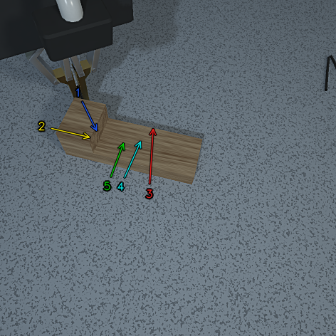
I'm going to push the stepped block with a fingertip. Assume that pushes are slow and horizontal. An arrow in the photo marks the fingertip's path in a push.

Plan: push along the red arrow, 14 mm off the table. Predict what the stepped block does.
It slides, and turns counterclockwise by about 40° (seen from above).

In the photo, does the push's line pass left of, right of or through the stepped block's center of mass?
Right of it

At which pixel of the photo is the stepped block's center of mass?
(121, 141)

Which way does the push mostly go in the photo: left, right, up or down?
up

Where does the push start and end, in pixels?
From (149, 183) to (153, 129)
